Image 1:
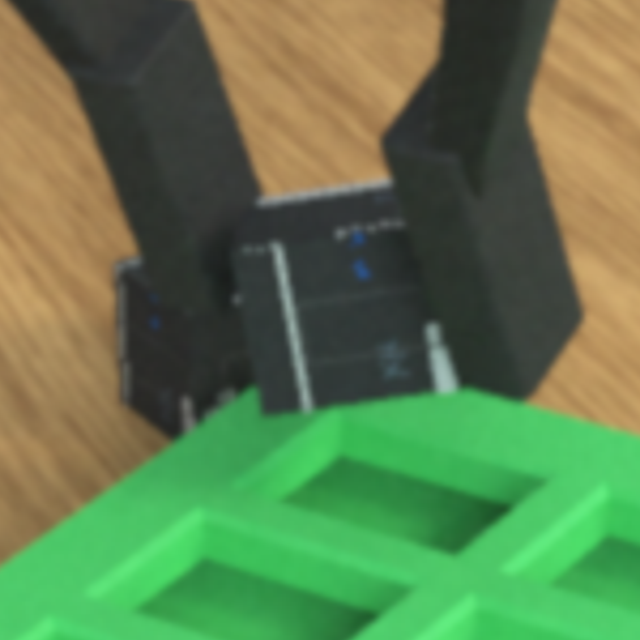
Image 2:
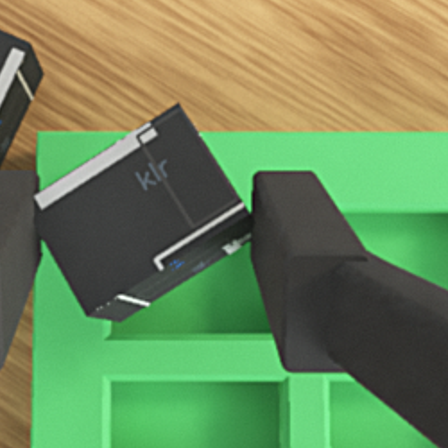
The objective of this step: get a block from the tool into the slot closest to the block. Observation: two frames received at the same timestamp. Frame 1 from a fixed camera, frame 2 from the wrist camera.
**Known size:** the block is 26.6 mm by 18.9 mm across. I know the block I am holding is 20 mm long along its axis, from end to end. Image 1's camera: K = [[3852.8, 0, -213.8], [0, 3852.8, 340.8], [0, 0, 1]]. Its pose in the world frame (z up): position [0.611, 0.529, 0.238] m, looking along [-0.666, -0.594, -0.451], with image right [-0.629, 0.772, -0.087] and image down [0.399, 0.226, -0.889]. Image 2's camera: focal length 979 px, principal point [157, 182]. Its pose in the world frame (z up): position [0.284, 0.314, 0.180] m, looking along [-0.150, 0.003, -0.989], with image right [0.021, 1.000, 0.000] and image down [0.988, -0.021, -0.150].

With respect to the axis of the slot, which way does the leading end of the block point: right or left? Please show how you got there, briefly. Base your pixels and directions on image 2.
Leading end at [160, 227]
20 mm back along its center line: [133, 208]
If it were straight, that would be at [161, 212]
The difference has a component of 27.9 px left
At about 7.17 px/mm, that's 27.9 / 7.17 = 3.9 mm
Its upper end leans asin(3.9 / 20) = 11° that way, so its leading end points right
=> Right
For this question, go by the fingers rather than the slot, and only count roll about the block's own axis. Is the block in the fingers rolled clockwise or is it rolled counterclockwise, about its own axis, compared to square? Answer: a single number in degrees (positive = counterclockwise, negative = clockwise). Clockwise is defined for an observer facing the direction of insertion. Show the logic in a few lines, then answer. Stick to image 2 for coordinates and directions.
Across its leading end, its midline runs from [91, 272] to [231, 183]
Square in the fingers, that would run from [80, 229] to [244, 225]
So it's rolled about 31° counterclockwise
=> +31
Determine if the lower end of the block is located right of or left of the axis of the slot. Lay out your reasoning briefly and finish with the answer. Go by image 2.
Leading end at [160, 227], slot at [195, 270]
Gap along the axis ≈ 9.5 mm
Pushed straight in, it lands at [160, 233]
Its miss has a component of 34.6 px left
Scale that way ≈ 5.93 px/mm
Offset = 34.6 / 5.93 = 5.8 mm
=> Left
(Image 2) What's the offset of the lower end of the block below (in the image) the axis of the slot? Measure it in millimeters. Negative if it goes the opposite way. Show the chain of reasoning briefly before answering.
Leading end at [160, 227], slot at [195, 270]
Gap along the axis ≈ 9.5 mm
Pushed straight in, it lands at [160, 233]
Its miss has a component of 37.0 px up in the image
Scale that way ≈ 5.93 px/mm
Offset = 37.0 / 5.93 = 6.2 mm
=> -6.2
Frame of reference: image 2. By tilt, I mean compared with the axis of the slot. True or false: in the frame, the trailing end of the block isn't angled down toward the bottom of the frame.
True
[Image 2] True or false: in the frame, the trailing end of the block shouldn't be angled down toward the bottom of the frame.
False
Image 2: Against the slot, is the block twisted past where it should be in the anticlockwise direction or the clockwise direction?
anticlockwise
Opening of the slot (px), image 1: [394, 478]
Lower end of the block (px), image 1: [379, 373]
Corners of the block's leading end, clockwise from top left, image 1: [272, 361], [493, 329], [492, 385], [262, 417]
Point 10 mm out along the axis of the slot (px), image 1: [392, 402]
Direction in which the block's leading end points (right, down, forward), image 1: [0.21, 0.93, 0.30]
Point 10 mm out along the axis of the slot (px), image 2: [197, 266]
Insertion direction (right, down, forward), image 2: [0.00, 0.15, 0.99]
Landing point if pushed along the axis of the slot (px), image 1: [380, 443]
